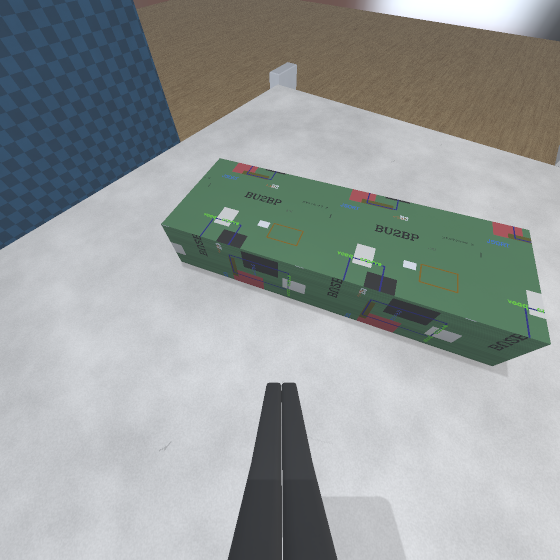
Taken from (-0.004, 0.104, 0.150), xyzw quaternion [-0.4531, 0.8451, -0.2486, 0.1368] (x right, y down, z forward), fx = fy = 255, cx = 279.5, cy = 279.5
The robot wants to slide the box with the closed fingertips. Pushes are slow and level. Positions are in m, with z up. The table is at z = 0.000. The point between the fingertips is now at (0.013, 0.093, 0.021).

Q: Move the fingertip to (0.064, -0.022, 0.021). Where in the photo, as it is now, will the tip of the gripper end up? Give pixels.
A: (379, 228)

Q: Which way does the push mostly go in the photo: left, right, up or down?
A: up

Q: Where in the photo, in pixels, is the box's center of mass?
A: (336, 247)

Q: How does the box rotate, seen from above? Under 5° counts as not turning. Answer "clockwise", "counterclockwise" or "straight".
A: counterclockwise

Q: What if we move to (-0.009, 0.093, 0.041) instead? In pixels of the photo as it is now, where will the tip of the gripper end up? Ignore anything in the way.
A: (314, 437)

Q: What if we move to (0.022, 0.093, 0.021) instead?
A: (271, 376)
